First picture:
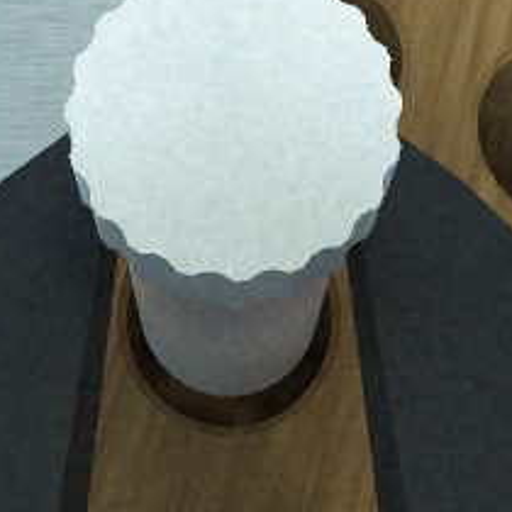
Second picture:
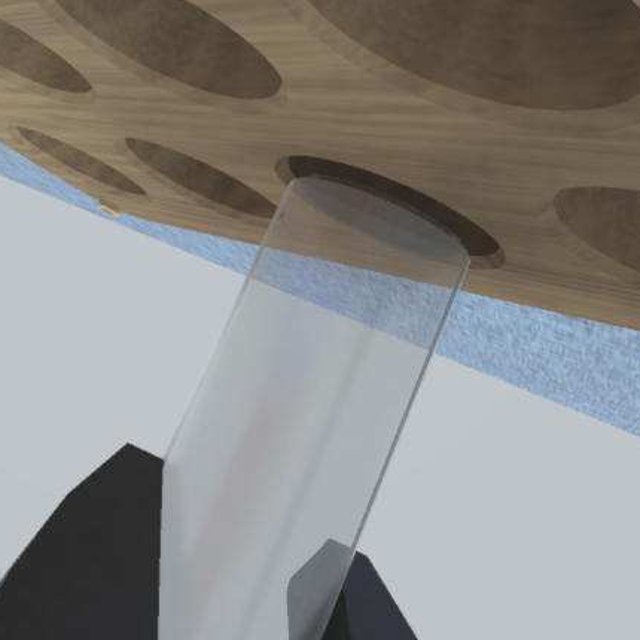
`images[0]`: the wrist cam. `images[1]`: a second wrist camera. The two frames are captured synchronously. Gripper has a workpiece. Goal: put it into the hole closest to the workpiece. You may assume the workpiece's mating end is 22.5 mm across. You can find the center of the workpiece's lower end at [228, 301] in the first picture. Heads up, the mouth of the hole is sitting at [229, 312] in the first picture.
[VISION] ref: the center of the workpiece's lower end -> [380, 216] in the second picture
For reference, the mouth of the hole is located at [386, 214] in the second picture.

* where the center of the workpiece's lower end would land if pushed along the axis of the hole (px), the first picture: [228, 301]
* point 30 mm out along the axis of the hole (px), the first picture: [229, 244]
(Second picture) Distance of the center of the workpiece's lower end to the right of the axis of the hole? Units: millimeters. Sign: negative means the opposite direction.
-0.5
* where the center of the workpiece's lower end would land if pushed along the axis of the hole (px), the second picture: [380, 215]
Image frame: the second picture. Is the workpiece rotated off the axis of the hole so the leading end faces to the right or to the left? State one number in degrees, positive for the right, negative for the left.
0
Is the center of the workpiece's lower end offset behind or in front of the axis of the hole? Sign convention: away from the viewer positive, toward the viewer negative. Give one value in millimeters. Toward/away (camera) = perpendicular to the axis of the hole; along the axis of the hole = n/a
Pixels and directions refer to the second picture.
1.2
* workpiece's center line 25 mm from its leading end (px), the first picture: [230, 245]
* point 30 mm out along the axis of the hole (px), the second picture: [280, 464]
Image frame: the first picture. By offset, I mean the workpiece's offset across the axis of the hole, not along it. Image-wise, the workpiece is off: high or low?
High
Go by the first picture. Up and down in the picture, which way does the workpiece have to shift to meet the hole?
Down
